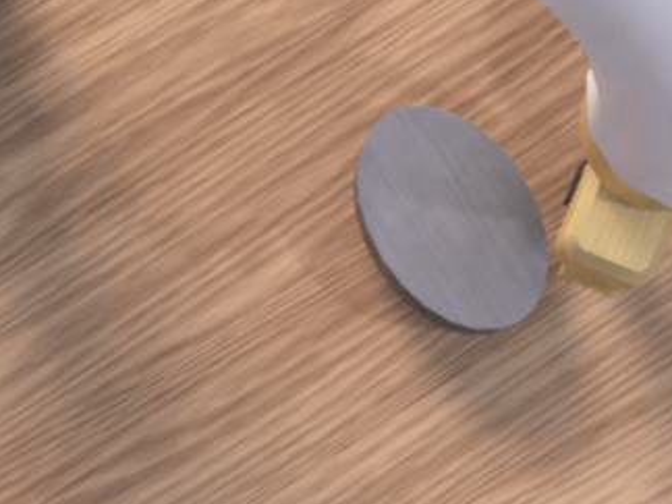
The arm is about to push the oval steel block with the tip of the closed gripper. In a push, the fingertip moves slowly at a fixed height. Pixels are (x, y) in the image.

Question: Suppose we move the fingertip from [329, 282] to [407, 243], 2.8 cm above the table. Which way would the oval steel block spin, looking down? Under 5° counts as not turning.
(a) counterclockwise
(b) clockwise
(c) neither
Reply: c
